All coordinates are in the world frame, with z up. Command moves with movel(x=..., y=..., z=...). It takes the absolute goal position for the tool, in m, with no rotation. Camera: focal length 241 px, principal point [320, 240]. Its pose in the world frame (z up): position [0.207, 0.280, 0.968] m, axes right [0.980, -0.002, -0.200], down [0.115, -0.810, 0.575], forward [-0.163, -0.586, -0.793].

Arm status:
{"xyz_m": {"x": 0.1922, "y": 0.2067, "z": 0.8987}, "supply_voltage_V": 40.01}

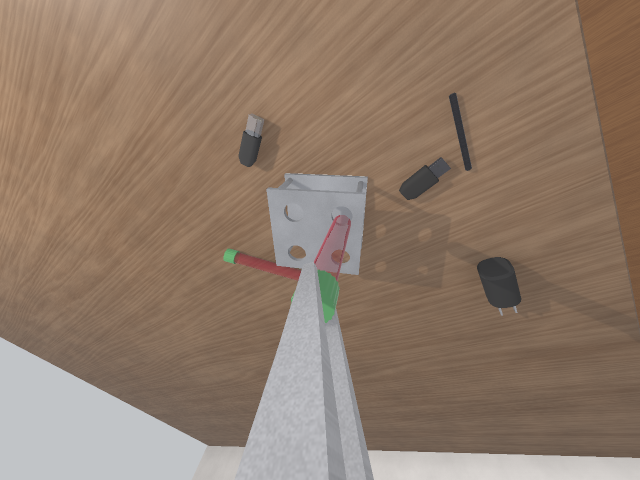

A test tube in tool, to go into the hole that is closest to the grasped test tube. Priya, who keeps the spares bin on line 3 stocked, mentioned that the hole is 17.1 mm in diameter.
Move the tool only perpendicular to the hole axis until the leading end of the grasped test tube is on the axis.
movel(x=0.1903, y=0.2060, z=0.8988)
